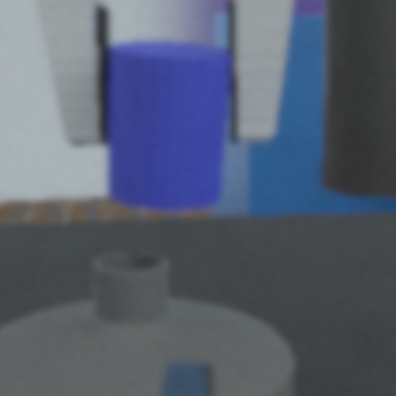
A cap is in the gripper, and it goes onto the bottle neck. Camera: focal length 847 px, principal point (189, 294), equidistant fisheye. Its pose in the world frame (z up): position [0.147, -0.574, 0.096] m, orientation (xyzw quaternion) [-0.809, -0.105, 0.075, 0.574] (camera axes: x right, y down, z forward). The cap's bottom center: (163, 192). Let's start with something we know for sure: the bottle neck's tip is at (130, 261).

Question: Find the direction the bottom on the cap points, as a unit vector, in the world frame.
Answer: [-0.08, 0.07, -0.99]

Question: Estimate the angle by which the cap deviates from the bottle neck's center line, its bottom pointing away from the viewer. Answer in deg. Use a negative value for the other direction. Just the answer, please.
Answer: 5

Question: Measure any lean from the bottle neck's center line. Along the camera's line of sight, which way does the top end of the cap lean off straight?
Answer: Toward the camera

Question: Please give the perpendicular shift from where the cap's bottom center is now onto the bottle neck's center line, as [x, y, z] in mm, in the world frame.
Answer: [-6.3, -0.6, 0.0]

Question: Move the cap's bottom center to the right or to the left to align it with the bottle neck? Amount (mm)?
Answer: 6.1 mm left

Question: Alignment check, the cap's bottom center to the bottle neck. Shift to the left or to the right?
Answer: left

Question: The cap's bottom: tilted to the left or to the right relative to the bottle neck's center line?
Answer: left
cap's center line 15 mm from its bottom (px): (168, 109)
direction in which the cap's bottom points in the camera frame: [-0.06, 0.91, 0.41]
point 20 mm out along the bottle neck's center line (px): (128, 152)
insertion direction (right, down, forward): [0.00, 0.94, 0.33]

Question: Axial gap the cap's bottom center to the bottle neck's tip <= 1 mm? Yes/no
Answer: no
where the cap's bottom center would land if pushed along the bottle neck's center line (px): (164, 263)
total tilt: 6°
